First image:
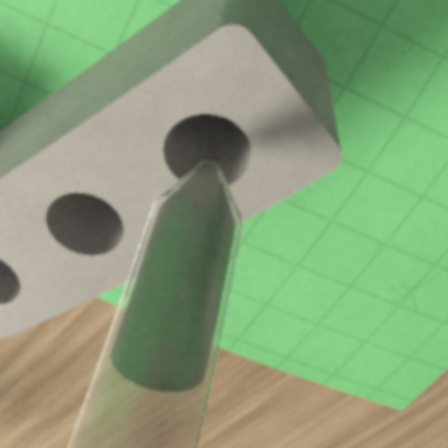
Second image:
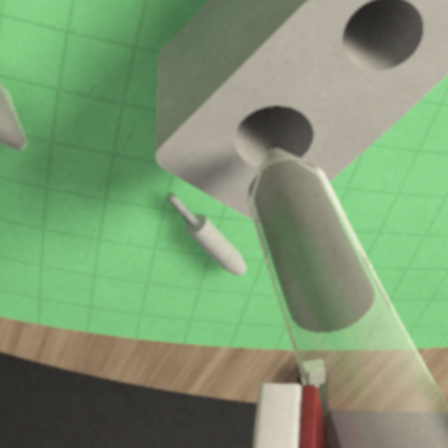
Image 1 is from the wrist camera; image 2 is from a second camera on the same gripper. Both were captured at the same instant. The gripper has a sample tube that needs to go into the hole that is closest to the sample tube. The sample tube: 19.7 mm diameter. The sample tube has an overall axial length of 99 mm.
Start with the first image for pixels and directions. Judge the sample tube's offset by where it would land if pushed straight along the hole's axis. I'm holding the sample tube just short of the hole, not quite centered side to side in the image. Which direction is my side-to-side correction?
Leftward.

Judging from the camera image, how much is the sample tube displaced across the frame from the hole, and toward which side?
1.1 mm toward the right

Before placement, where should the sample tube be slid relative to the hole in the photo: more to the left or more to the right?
It should be slid more to the left.

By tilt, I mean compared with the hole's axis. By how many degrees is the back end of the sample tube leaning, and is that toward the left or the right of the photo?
3.1°, toward the left.

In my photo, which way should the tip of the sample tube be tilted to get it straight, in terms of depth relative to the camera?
Away from the camera

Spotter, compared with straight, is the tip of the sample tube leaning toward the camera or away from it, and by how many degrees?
Toward the camera, 7.0°

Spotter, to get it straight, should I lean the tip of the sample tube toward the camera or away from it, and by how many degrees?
Away from the camera, 7.0°
